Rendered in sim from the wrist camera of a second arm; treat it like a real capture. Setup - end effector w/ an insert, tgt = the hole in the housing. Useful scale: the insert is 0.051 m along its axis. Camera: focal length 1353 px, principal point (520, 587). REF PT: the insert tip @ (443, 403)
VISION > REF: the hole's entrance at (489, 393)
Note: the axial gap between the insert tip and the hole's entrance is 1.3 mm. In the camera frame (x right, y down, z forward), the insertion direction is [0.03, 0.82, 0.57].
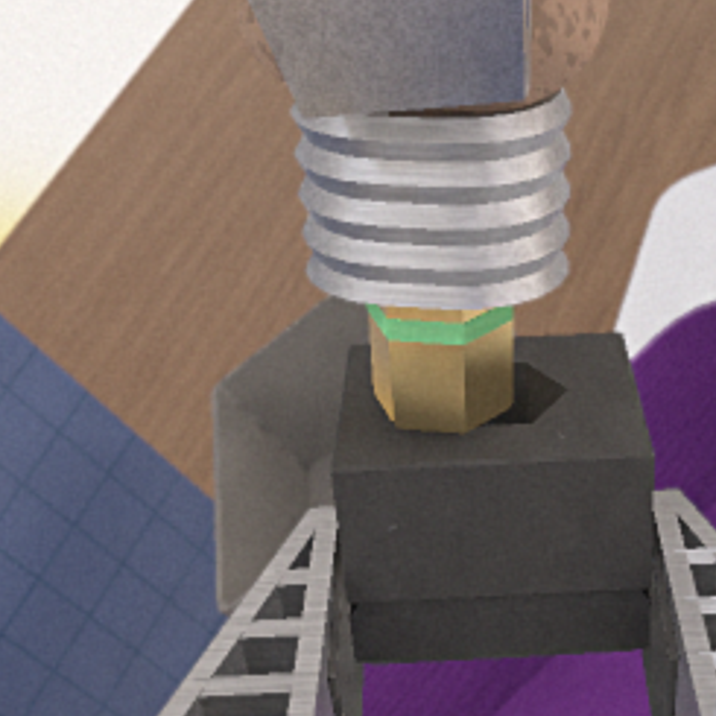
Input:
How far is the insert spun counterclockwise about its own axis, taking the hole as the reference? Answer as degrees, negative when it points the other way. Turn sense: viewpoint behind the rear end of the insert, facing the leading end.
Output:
-12
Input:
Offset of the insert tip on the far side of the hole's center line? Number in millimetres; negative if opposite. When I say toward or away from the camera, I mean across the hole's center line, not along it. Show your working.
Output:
Leading end at (443, 403), hole at (489, 393)
Gap along the axis ≈ 1.3 mm
Pushed straight in, it lands at (443, 414)
Its miss has a component of 18.8 px toward the camera
Scale that way ≈ 4.6 px/mm
Offset = 18.8 / 4.6 = 4.1 mm
So: -4.1
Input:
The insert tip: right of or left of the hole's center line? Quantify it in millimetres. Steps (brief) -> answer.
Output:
Leading end at (443, 403), hole at (489, 393)
Gap along the axis ≈ 1.3 mm
Pushed straight in, it lands at (443, 414)
Its miss has a component of 46.5 px left
Scale that way ≈ 10.18 px/mm
Offset = 46.5 / 10.18 = 4.6 mm
So: left, 4.6 mm
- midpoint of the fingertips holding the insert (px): (443, 61)
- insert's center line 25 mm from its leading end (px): (432, 142)
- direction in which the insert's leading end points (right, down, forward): [0.00, 0.82, 0.58]
